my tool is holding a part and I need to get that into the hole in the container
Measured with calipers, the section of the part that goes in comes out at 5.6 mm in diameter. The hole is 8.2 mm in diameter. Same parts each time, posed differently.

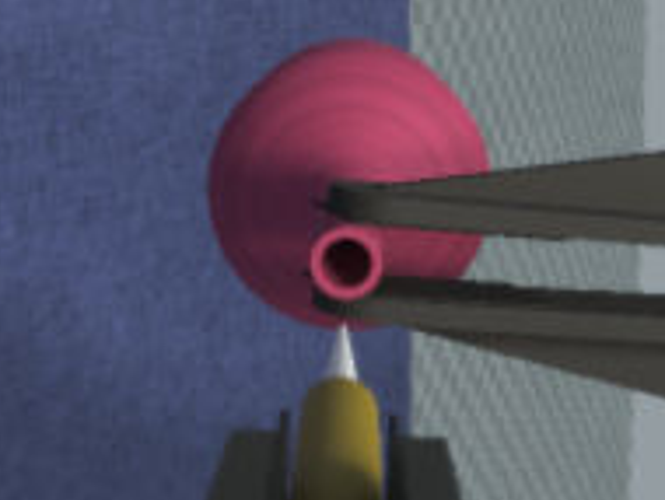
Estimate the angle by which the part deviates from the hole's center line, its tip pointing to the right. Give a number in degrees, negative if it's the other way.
0
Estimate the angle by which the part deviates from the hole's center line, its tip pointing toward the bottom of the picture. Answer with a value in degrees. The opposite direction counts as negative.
2
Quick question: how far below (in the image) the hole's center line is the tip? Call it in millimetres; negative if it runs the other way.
8.9
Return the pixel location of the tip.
x=342, y=328

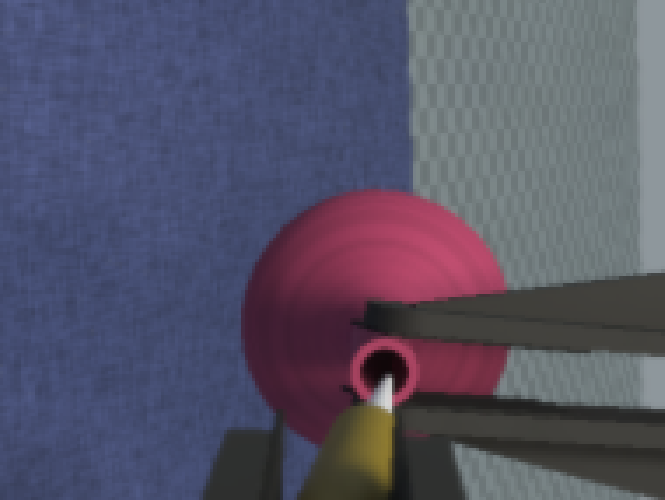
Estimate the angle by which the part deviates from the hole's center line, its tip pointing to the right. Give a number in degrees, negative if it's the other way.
4
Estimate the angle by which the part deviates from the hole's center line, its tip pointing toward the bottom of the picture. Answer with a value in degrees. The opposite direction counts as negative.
0
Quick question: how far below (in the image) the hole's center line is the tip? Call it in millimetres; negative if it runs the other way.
-1.4
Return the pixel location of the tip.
x=388, y=379

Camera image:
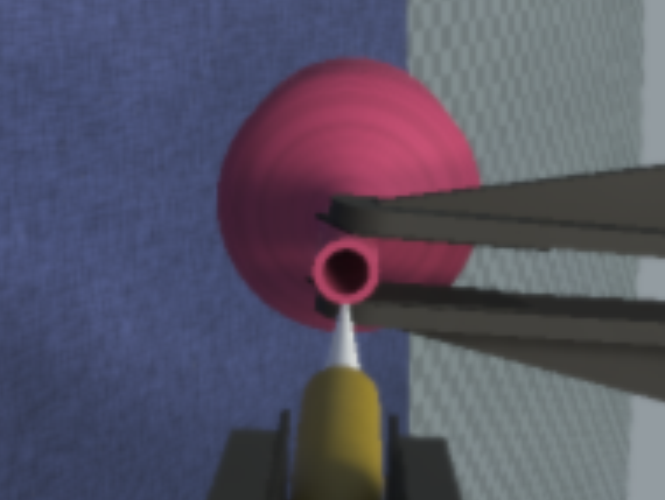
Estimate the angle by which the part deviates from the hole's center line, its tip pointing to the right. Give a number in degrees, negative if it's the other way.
0
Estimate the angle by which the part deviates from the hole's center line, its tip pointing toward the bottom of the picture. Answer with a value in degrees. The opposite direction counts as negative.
0
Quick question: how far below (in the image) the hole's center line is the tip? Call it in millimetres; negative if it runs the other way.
0.0
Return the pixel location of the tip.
x=344, y=307
